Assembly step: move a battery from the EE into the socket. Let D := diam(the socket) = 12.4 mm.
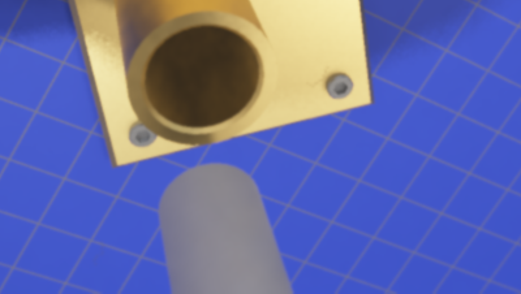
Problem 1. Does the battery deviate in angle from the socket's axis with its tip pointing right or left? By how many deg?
0°

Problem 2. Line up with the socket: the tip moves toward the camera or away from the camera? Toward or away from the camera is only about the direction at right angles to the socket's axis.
Toward

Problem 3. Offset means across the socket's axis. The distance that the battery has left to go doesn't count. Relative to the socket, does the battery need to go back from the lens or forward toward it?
Forward toward the lens, 9.7 mm.
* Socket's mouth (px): (203, 80)
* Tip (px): (209, 204)
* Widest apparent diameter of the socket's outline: 117 px
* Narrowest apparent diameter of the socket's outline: 100 px
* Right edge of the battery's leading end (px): (256, 190)
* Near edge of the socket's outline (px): (190, 30)
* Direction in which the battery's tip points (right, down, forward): [-0.23, -0.38, 0.89]

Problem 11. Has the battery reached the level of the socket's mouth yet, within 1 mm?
No
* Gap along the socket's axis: 8.1 mm
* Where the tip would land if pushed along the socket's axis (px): (198, 161)
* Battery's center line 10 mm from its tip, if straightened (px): (225, 268)
